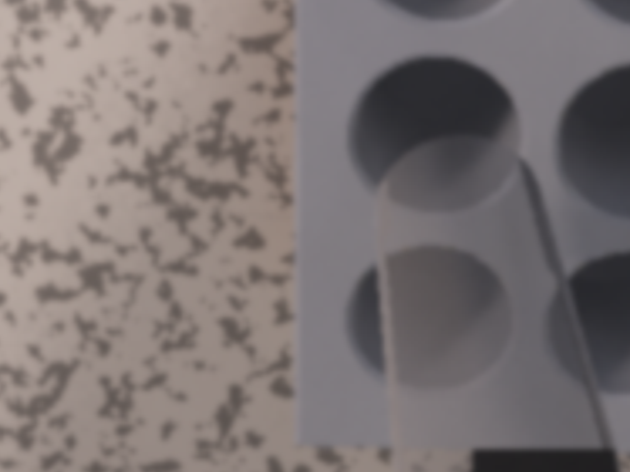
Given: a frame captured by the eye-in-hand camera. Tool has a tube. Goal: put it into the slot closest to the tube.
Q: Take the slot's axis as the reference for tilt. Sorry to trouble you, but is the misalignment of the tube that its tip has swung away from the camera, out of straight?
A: No
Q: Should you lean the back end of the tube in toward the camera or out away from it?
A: toward
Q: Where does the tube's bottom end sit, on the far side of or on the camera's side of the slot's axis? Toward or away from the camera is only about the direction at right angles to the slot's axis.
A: Far side
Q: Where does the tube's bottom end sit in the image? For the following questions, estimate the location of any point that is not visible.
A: (458, 209)
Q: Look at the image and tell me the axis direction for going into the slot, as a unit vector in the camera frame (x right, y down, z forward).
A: [-0.02, -0.33, 0.94]
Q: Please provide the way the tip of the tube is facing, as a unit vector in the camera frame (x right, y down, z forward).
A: [-0.12, -0.40, 0.91]
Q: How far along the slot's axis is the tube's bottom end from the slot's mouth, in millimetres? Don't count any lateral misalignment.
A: 27 mm
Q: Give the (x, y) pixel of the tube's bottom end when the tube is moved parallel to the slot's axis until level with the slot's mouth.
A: (459, 150)
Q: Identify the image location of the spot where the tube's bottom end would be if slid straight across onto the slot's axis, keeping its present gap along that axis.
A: (435, 195)
